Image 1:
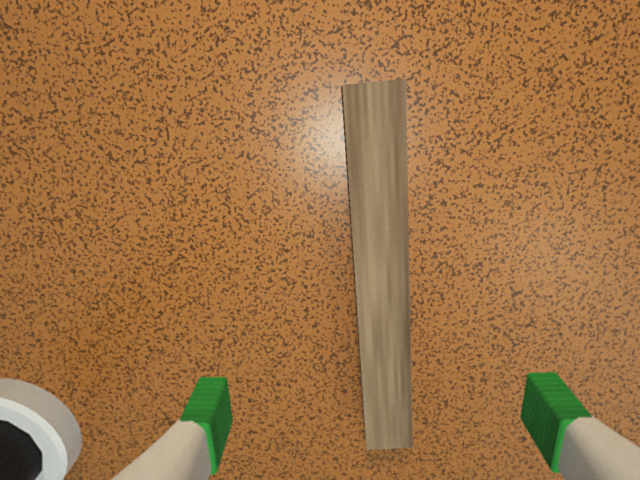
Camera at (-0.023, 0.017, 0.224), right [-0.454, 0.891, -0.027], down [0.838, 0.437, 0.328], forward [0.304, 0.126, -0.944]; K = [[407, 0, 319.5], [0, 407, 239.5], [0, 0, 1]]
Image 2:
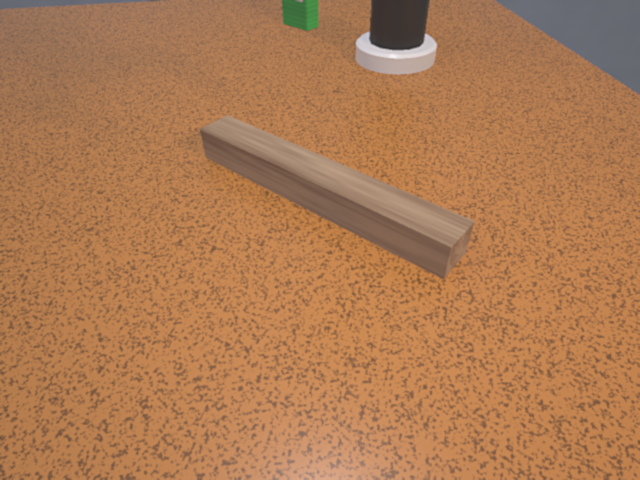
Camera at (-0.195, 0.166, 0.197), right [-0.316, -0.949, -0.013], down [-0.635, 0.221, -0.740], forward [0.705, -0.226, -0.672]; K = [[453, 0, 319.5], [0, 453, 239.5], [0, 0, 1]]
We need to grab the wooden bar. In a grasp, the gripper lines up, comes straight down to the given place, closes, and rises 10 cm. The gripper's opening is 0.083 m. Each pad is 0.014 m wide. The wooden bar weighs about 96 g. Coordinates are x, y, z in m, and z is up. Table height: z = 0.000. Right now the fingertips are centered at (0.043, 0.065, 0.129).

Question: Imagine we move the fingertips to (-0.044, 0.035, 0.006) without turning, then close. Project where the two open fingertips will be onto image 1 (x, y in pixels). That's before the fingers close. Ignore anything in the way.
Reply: (301, 78) and (470, 71)

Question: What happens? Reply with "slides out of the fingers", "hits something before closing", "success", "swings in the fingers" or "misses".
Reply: success

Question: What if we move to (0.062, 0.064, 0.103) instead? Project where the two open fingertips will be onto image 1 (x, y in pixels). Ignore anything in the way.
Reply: (224, 386) and (456, 383)

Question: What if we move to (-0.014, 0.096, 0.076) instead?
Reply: (397, 226) and (622, 220)

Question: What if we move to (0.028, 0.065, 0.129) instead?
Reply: (252, 358) and (557, 354)

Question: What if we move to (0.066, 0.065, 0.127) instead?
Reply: (204, 447) and (476, 445)

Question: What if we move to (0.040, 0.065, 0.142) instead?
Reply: (224, 424) and (555, 421)

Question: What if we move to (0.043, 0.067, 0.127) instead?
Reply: (240, 398) and (526, 394)

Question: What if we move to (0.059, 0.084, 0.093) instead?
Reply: (282, 382) and (498, 380)

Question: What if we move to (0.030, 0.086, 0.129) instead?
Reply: (316, 395) and (614, 391)
